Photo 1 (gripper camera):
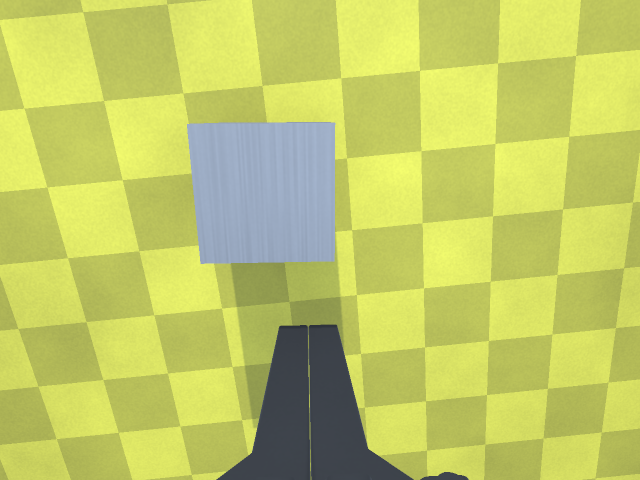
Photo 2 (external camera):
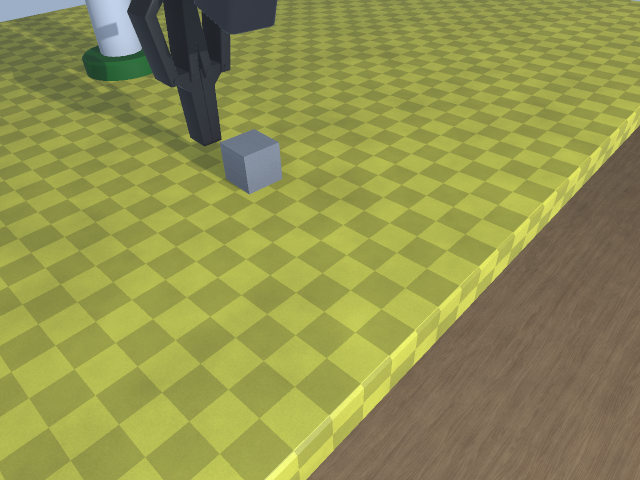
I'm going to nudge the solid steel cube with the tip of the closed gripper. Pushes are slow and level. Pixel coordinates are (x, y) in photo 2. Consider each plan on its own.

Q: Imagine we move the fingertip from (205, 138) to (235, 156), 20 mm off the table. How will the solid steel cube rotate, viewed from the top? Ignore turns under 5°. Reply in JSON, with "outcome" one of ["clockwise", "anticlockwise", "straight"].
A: {"outcome": "anticlockwise"}

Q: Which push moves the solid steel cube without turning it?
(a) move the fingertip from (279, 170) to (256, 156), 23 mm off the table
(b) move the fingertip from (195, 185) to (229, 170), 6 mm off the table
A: (a)
